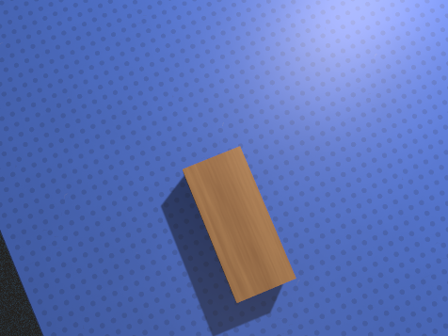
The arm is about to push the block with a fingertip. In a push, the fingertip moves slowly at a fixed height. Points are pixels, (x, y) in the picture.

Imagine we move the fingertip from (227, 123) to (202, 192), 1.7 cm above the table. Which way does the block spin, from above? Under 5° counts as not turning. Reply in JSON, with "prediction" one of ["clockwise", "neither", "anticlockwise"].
{"prediction": "anticlockwise"}
